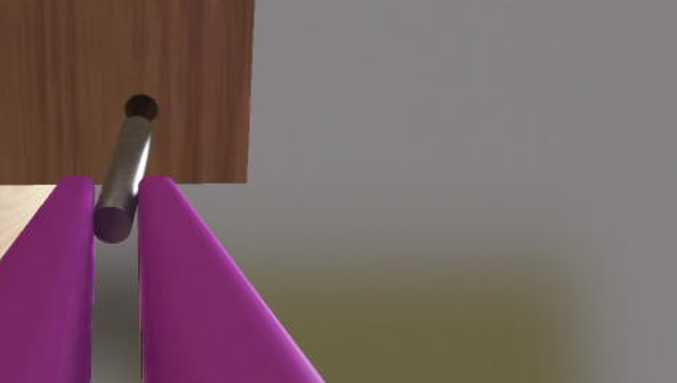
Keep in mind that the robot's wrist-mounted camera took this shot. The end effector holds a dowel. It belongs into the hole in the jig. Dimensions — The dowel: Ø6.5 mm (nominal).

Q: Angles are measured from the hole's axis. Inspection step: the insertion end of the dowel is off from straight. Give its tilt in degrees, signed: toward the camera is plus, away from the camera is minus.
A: -4°

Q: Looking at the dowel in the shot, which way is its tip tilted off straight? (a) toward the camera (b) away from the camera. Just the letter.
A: b

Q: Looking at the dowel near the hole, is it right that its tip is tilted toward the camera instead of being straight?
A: No

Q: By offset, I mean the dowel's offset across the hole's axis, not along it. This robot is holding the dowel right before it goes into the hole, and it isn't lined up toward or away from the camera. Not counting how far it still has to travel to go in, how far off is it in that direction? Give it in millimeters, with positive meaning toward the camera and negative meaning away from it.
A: +1.5 mm

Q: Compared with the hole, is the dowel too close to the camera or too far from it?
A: Too close

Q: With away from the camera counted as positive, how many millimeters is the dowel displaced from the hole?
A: -1.5 mm

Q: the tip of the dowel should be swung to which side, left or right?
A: left

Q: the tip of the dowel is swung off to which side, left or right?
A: right

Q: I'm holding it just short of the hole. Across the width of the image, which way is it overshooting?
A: To the left.
